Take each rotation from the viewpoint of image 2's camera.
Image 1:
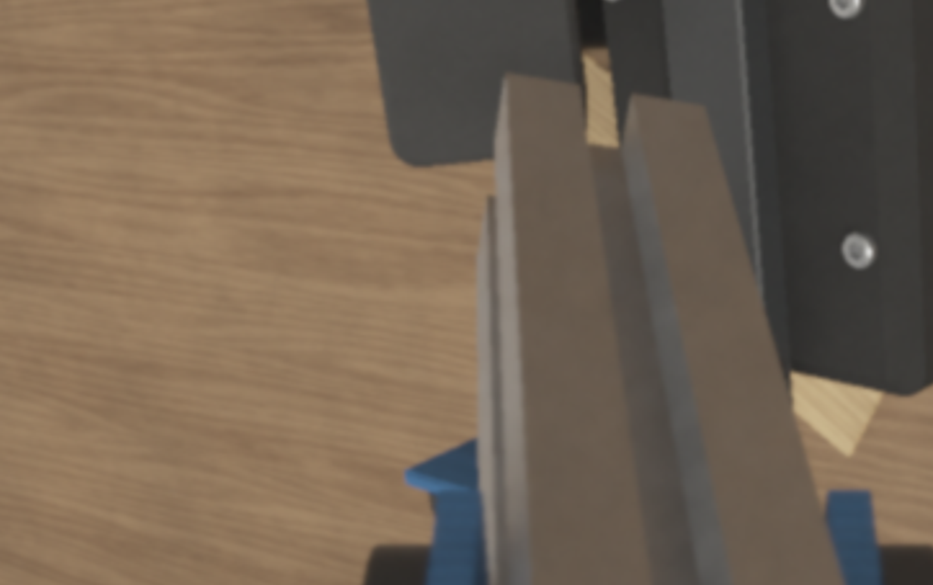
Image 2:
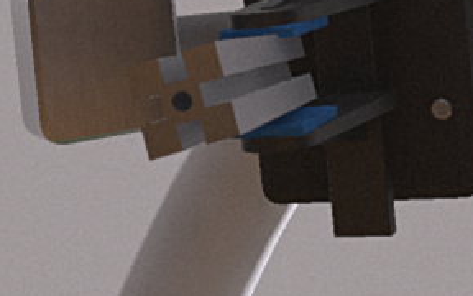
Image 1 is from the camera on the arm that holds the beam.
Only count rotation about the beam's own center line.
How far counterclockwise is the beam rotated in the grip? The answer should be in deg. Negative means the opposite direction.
11
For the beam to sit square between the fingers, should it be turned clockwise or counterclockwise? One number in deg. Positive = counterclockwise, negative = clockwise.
-11
